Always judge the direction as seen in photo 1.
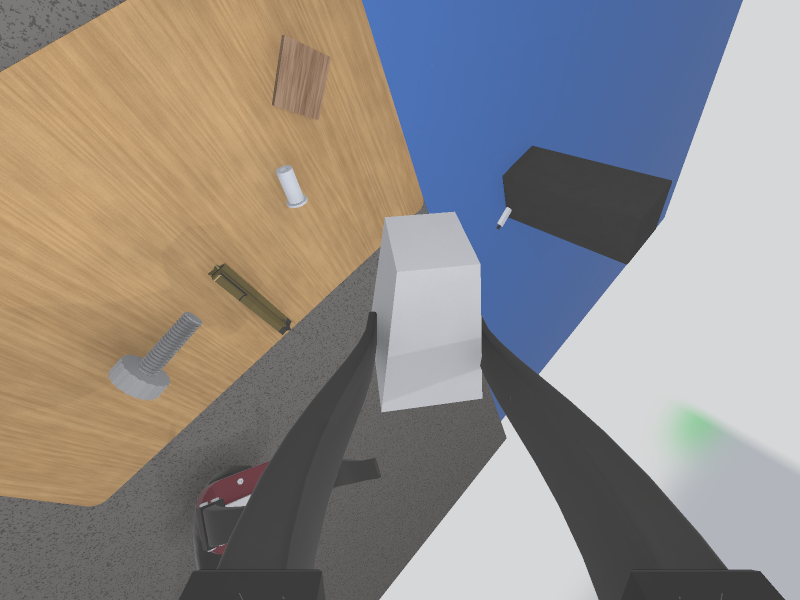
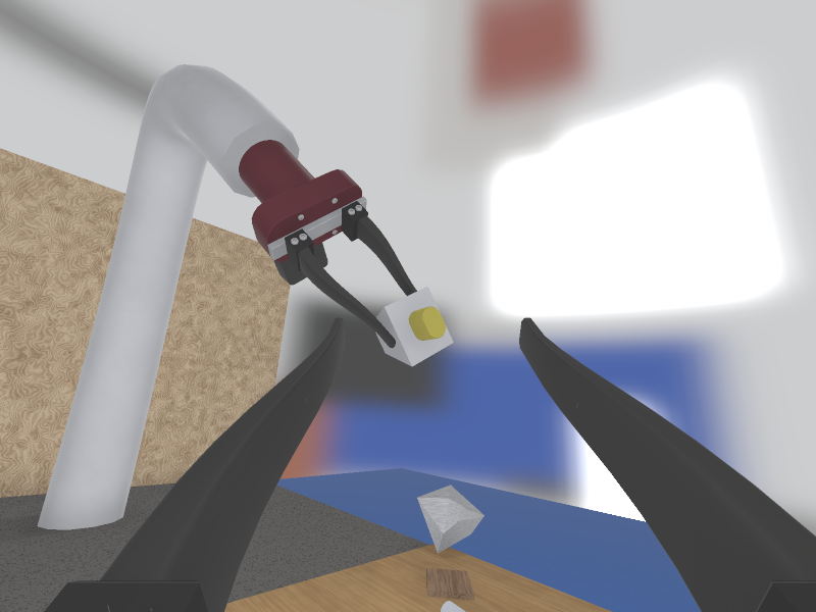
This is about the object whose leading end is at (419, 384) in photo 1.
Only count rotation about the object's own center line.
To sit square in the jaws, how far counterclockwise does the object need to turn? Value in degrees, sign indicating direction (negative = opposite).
-8
